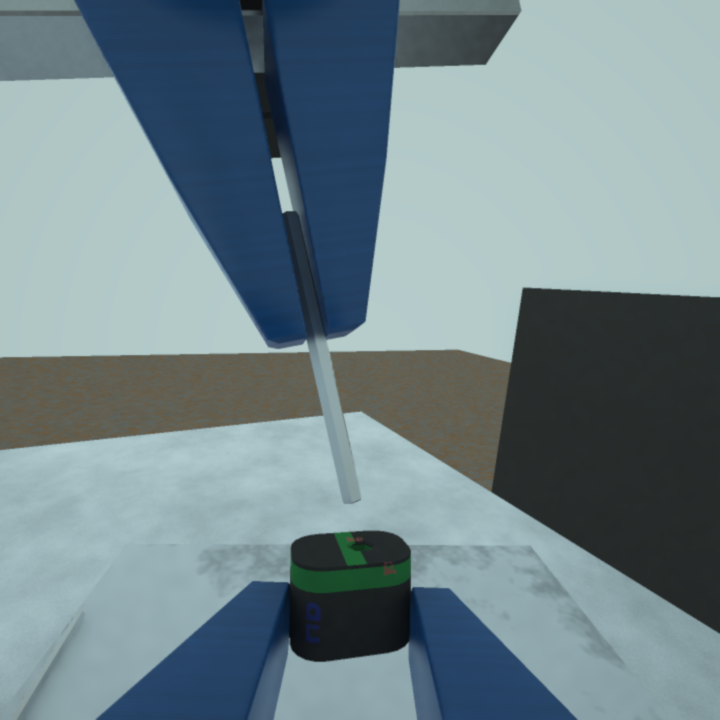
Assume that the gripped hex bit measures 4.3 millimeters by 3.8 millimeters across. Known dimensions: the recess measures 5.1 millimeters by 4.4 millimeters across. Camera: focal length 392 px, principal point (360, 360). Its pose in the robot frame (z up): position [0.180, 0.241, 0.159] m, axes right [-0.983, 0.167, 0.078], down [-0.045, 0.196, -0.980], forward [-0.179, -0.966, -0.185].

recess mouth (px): (360, 545)
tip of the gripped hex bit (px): (352, 500)
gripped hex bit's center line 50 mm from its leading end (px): (298, 260)
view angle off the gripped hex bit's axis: 72°
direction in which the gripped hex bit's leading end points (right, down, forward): [0.22, 0.98, -0.01]
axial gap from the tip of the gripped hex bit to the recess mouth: 9.4 mm
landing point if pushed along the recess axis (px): (352, 548)
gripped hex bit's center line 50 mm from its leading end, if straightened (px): (355, 258)
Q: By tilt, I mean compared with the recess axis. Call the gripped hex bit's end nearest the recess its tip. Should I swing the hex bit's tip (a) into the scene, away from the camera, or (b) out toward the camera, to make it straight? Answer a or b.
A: b
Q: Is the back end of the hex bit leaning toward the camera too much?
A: Yes
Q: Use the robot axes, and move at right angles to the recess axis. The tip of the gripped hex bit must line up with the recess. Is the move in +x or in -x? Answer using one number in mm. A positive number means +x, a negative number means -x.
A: -2.0
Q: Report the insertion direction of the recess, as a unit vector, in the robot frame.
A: [-0.02, 0.27, -0.96]
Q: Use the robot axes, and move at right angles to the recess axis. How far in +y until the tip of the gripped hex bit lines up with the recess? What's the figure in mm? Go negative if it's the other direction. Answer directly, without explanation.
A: -1.2
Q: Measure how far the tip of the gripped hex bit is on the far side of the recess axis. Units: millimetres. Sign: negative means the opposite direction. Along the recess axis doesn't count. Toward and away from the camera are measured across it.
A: -1.6
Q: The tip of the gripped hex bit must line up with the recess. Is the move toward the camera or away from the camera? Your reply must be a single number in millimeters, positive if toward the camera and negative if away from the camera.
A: -1.6
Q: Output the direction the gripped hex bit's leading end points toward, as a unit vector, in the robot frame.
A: [-0.26, 0.24, -0.94]
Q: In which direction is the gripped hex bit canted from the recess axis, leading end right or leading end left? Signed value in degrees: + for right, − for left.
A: 13
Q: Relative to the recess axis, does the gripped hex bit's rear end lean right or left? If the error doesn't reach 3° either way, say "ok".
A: left
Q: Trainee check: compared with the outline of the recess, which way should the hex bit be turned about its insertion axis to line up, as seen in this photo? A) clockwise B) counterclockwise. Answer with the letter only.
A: A
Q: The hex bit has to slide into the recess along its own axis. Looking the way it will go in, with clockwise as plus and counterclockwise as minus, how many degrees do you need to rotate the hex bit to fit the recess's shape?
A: +16°
